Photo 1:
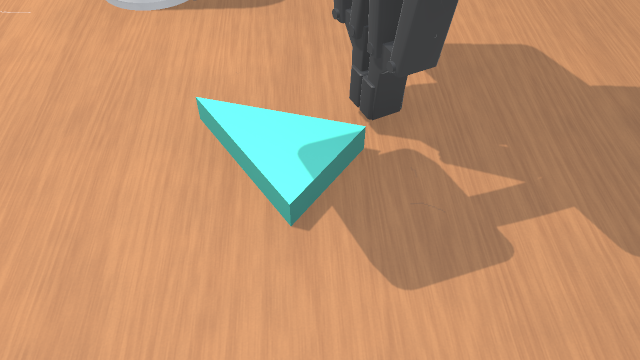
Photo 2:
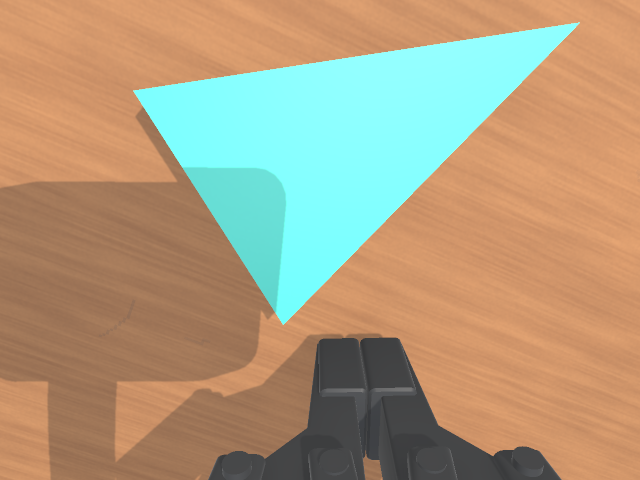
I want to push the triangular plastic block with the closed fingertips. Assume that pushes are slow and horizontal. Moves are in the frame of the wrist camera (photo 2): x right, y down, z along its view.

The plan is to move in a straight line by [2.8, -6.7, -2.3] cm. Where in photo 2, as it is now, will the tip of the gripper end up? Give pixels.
[515, 52]

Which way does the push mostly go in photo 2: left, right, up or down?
up

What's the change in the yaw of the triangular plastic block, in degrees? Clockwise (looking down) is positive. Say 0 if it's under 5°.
-16
